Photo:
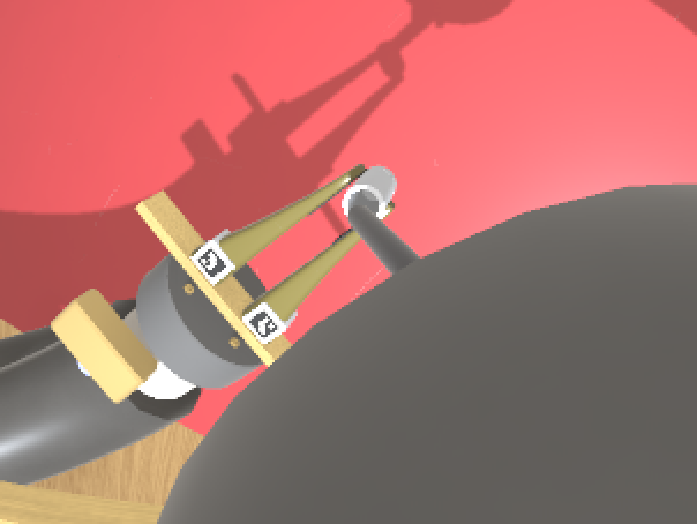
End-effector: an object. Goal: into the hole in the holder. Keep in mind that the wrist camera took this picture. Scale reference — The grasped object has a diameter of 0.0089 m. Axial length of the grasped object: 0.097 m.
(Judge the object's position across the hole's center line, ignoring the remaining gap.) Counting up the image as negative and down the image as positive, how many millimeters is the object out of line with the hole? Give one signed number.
+2.1 mm
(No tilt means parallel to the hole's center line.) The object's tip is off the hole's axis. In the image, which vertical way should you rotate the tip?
Up
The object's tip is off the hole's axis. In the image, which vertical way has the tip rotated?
Down
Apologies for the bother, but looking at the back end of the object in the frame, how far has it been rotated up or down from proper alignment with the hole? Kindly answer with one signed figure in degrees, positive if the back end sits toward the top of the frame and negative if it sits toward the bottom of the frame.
+4°
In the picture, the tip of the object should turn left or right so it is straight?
right
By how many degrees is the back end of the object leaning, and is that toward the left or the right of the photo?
22°, toward the right.
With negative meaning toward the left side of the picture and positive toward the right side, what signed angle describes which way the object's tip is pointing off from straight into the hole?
-22°
